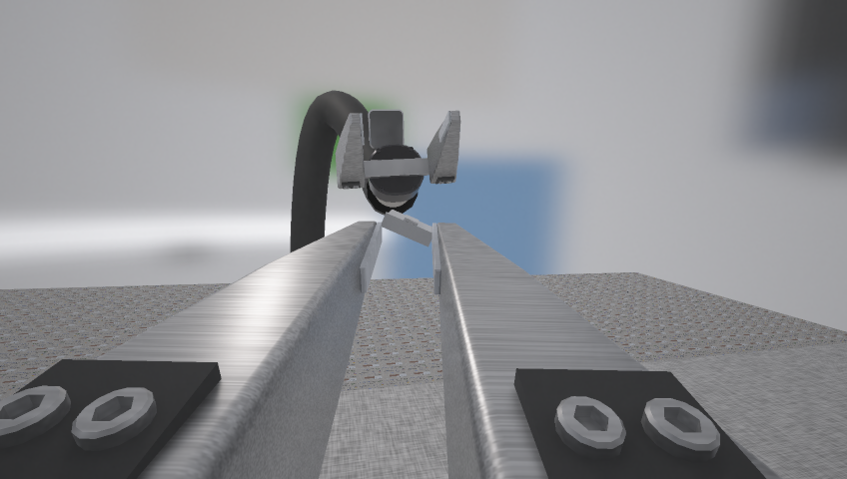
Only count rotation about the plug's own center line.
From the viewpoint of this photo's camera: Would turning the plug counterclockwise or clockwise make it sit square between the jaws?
Counterclockwise

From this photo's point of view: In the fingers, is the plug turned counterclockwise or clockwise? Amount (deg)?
Clockwise, 22.5 deg
